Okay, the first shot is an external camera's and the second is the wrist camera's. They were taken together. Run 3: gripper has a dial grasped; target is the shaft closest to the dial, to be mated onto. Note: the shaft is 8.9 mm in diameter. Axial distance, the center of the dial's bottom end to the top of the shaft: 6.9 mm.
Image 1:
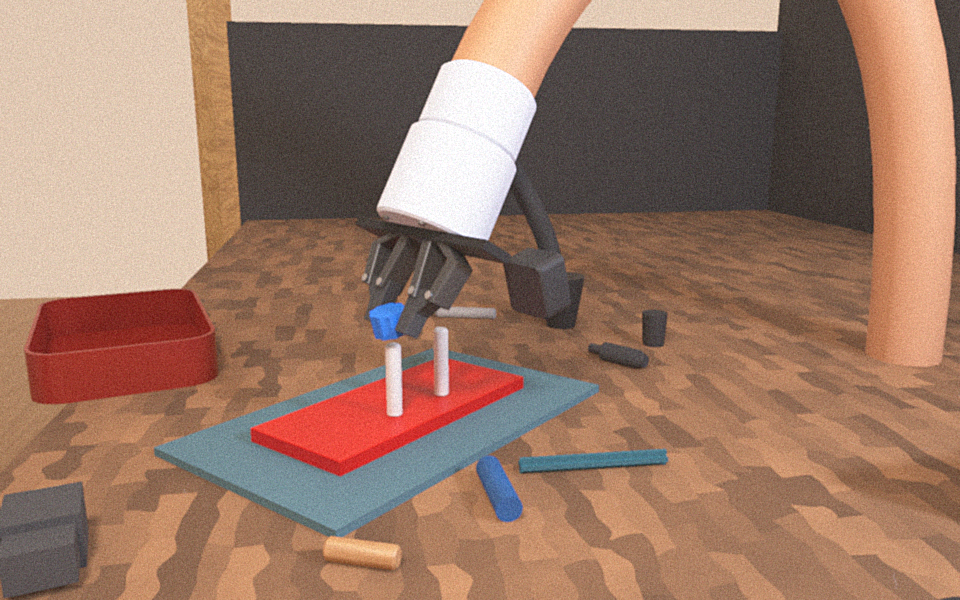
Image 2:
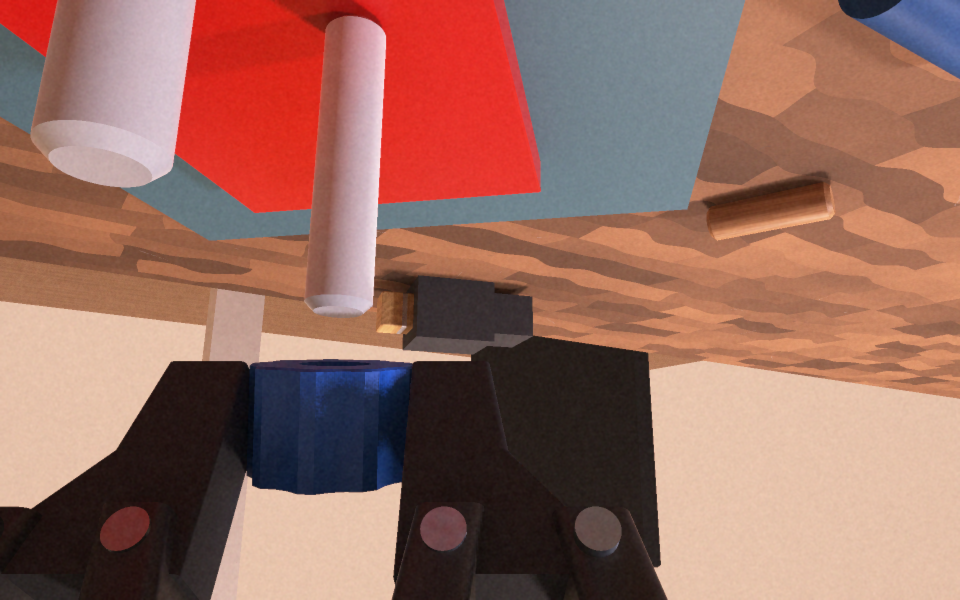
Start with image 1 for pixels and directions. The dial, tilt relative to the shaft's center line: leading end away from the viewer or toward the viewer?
Away
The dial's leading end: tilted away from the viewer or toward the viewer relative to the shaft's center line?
Away
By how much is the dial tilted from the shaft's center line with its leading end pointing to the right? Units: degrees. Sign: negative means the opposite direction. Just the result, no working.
11
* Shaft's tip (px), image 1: (392, 344)
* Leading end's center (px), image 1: (392, 332)
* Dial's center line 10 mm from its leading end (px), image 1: (388, 316)
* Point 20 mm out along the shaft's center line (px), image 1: (391, 310)
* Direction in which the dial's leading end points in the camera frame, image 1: [0.18, 0.91, 0.37]
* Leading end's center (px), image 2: (335, 363)
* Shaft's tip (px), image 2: (338, 312)
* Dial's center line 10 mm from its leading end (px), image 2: (333, 441)
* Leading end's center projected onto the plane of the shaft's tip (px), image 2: (338, 312)
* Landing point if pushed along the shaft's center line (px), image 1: (392, 344)
